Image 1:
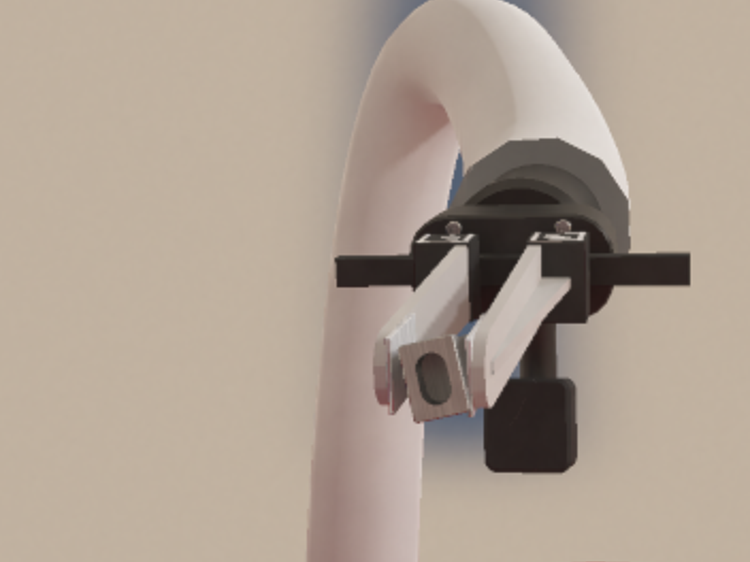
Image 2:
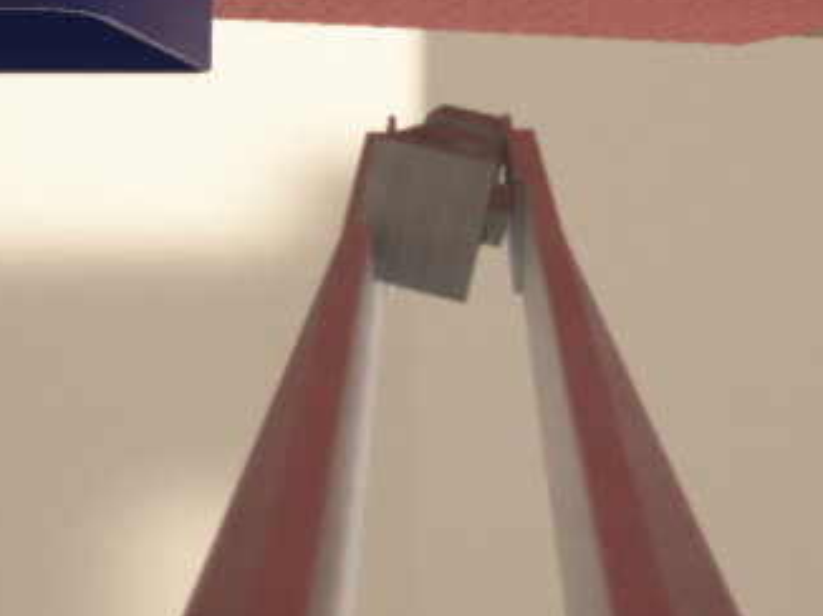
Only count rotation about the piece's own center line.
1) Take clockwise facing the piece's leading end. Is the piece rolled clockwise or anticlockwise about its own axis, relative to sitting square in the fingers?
Anticlockwise
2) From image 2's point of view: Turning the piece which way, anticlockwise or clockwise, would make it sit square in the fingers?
Anticlockwise
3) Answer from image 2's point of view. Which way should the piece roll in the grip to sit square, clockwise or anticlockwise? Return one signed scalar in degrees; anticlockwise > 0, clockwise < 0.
+13
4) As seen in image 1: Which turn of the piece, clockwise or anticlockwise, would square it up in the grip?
Clockwise
